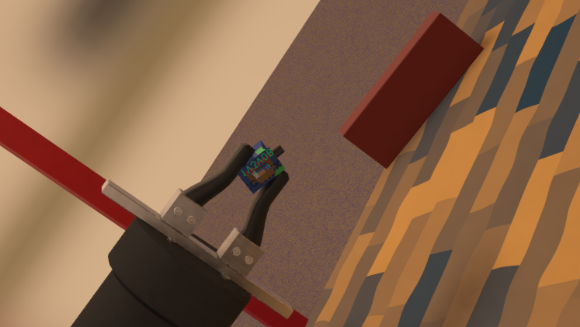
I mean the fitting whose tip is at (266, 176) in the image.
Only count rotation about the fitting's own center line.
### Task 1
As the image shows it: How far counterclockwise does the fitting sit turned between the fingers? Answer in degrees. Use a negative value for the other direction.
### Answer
-16
